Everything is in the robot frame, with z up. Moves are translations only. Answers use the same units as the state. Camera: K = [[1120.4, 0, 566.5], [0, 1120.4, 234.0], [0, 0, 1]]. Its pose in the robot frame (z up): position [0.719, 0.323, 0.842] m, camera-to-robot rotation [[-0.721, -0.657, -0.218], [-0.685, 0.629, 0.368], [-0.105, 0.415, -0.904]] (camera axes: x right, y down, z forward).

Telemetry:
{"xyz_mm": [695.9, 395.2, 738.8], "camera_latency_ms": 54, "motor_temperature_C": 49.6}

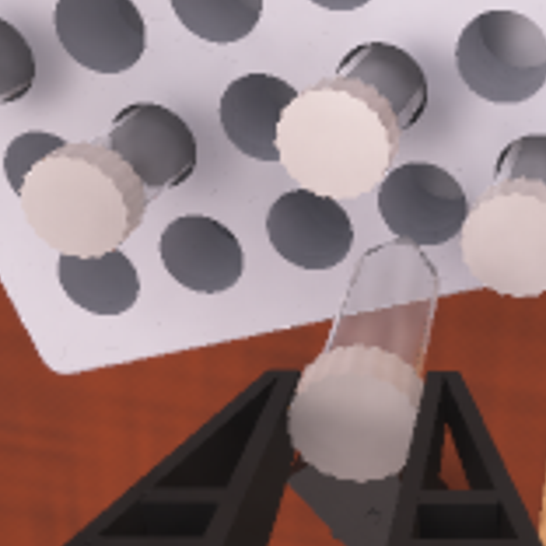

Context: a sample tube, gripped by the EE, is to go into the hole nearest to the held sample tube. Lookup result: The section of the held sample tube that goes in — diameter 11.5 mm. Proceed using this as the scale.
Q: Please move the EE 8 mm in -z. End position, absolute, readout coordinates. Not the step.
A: [695.9, 395.2, 730.8]

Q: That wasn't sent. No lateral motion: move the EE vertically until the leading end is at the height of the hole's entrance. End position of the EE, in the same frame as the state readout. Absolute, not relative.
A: [695.9, 395.2, 728.0]
